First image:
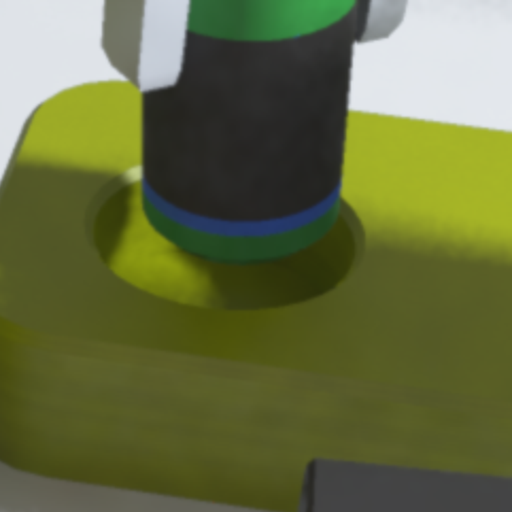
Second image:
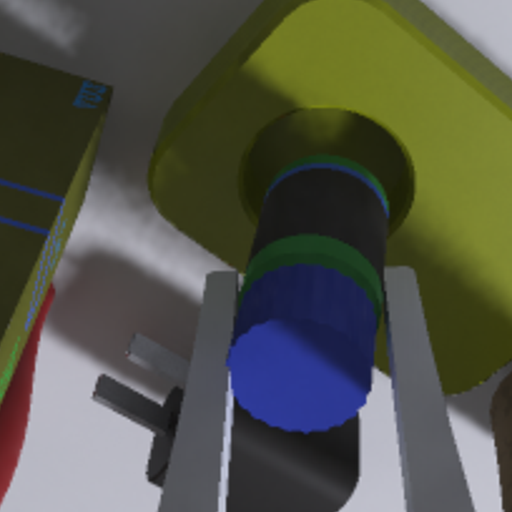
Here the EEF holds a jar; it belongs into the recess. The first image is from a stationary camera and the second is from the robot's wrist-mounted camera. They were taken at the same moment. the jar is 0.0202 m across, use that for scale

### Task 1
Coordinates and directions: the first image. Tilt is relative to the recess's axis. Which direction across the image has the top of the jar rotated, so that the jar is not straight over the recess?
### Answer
Left
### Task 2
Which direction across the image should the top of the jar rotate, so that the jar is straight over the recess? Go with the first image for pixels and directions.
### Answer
Right
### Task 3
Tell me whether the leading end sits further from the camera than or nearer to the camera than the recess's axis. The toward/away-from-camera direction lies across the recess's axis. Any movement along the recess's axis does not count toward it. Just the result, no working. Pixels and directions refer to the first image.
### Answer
Nearer
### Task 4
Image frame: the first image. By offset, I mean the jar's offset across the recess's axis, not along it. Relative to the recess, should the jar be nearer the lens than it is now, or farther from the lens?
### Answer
Farther
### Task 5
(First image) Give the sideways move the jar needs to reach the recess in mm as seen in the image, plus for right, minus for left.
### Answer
-1 mm
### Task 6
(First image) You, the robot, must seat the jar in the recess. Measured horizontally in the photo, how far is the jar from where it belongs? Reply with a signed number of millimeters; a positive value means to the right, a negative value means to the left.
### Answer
+1 mm
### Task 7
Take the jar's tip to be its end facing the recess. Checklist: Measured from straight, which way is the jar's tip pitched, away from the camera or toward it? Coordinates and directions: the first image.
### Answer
The tip is pitched 2° away from the camera.
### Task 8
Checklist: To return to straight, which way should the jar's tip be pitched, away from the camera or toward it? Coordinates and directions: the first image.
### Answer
The tip should be pitched 2° toward the camera.
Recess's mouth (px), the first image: (225, 228)
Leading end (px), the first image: (239, 219)
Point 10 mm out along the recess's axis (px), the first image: (234, 141)
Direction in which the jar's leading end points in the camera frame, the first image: [0.01, 0.66, 0.75]
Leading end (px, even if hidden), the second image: (327, 202)
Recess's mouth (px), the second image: (326, 185)
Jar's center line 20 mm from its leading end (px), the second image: (315, 272)
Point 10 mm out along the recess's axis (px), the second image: (325, 217)
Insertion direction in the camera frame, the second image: [0.03, -0.52, 0.86]
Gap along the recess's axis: 2 mm
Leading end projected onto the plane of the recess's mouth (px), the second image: (327, 195)
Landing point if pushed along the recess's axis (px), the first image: (237, 238)
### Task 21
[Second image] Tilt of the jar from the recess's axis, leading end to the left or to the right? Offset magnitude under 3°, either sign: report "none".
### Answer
Right
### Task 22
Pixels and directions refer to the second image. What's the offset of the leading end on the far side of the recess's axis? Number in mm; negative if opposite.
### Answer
2
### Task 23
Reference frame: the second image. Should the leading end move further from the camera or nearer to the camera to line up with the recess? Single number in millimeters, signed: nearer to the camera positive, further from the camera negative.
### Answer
2
